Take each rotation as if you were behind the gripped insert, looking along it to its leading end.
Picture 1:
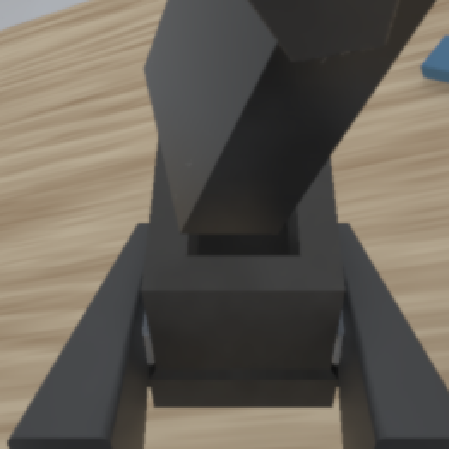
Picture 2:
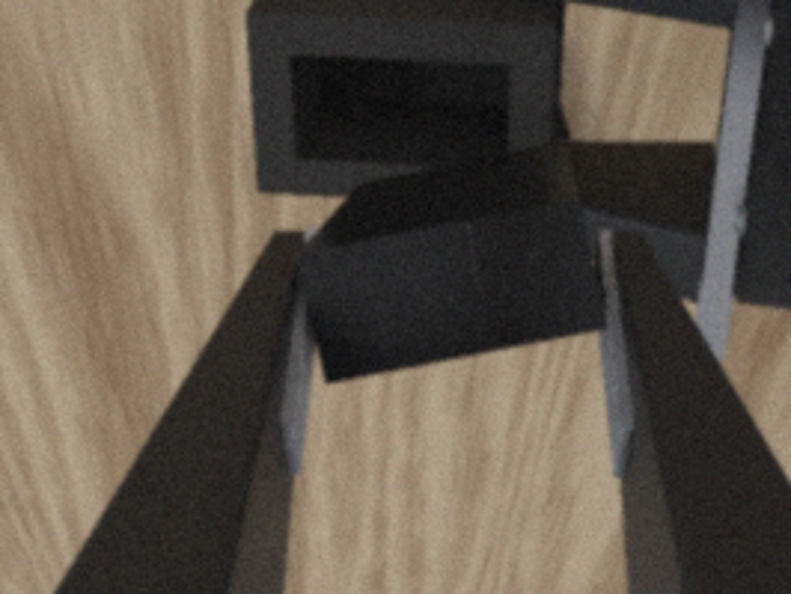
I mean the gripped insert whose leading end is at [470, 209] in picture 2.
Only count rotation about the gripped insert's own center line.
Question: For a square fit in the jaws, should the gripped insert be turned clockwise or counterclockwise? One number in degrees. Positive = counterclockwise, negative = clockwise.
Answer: -13
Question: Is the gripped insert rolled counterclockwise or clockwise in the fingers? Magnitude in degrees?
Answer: Counterclockwise, 13°
